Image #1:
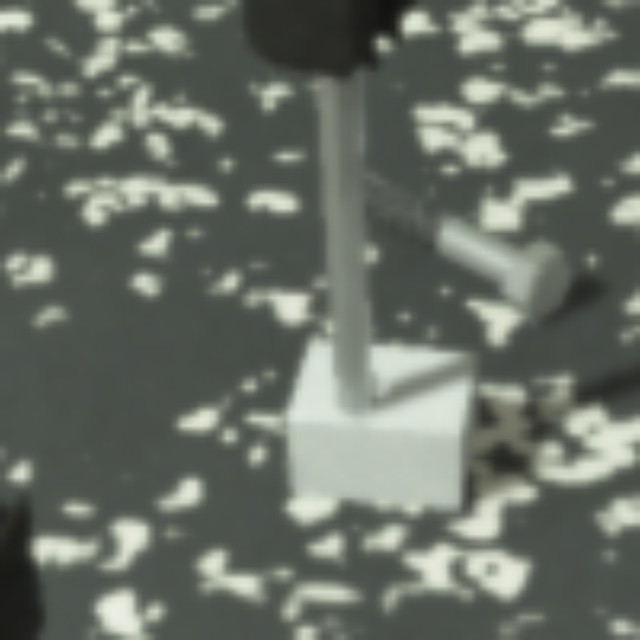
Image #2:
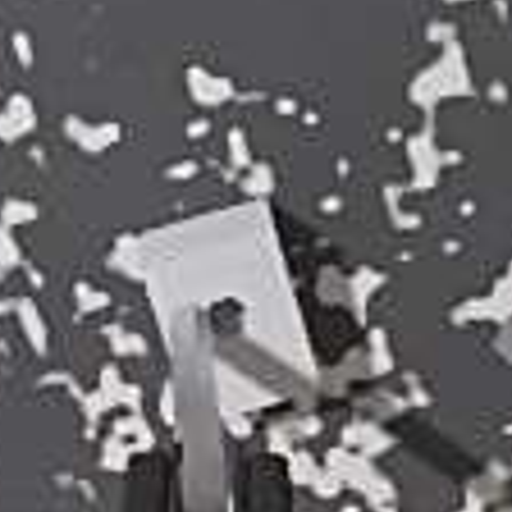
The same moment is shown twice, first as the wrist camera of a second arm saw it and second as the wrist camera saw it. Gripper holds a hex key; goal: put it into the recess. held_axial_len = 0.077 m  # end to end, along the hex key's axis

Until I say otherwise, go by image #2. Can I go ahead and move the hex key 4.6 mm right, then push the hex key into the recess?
Yes. It's already straight, so go ahead.
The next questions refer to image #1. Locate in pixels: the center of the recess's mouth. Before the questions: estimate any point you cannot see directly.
x=369, y=386
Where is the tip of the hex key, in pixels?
x=354, y=406
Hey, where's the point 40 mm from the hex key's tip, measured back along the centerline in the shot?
x=340, y=102
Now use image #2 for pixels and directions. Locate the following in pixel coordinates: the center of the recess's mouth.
x=227, y=317
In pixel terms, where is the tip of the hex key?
x=188, y=320
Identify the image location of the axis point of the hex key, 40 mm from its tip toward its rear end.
x=200, y=478
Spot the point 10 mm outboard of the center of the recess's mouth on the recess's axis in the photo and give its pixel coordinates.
x=231, y=350
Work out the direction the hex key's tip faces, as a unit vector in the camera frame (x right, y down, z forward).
[0.00, -0.54, 0.84]
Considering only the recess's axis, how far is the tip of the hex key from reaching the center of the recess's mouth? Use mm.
0.2 mm
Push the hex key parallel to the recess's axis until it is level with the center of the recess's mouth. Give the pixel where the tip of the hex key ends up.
x=188, y=319
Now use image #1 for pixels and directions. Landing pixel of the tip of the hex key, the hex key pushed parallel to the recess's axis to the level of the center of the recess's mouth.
x=355, y=407
